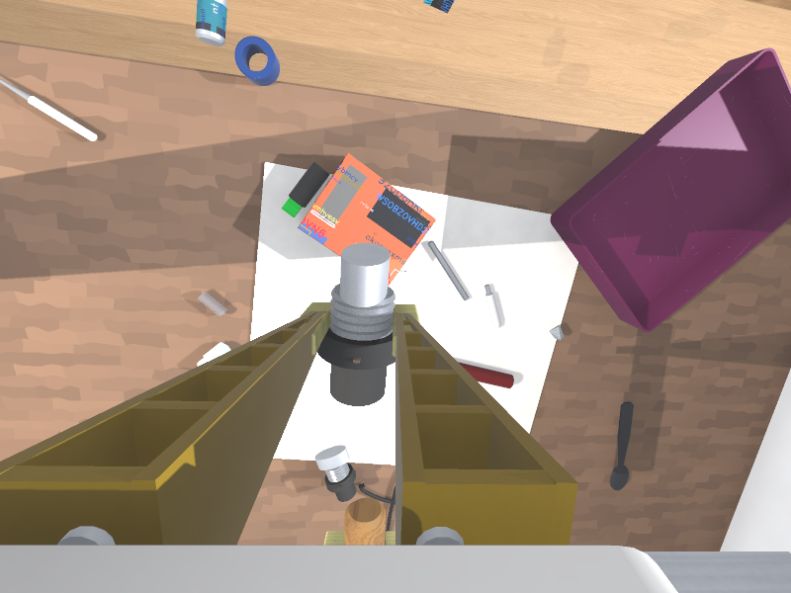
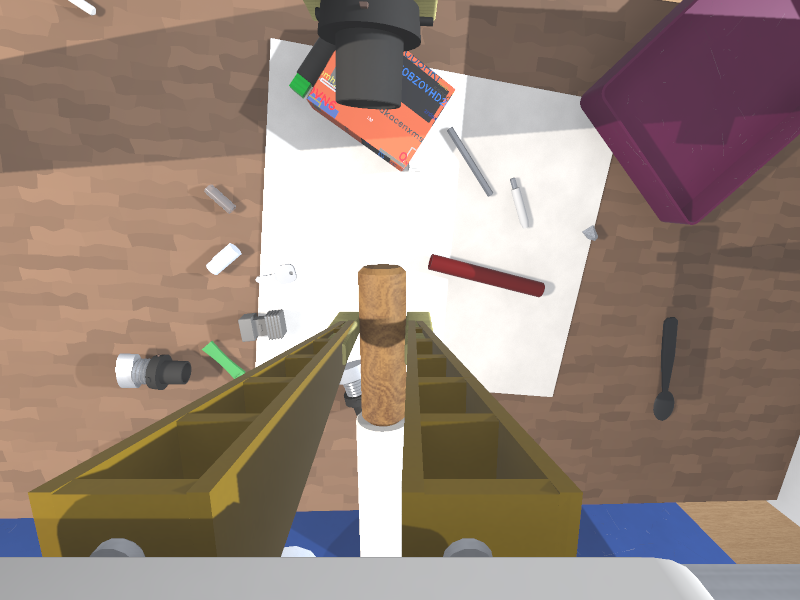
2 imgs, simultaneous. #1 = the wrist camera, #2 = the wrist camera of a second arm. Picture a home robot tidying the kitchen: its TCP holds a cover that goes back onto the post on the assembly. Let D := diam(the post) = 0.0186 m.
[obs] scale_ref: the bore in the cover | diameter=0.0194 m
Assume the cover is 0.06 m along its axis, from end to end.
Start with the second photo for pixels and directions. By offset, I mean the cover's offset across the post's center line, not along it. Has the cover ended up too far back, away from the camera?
Yes
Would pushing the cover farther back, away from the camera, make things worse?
Yes
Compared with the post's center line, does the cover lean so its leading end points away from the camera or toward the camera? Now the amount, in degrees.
away, 7 degrees
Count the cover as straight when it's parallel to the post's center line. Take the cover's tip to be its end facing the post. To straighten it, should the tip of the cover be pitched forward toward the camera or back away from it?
The tip should be pitched forward toward the camera.
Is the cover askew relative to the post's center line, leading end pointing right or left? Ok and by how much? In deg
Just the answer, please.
left, 3 degrees
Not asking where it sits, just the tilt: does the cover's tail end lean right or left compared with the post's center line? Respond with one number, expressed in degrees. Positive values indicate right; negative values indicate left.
3
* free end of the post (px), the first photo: (365, 509)
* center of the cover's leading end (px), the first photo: (357, 390)
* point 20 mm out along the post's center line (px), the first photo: (365, 471)
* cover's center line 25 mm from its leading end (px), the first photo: (360, 337)
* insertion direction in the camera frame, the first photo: [-0.03, 0.98, 0.21]
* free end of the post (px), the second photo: (381, 266)
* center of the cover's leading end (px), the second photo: (368, 104)
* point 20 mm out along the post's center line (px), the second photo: (381, 213)
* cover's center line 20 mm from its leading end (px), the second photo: (369, 40)
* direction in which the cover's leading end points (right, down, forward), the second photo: [-0.06, 0.95, 0.32]
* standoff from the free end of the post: 59 mm
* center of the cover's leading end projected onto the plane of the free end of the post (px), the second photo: (372, 266)
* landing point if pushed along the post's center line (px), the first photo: (356, 507)
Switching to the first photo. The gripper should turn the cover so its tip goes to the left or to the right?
So the tip goes to the right.
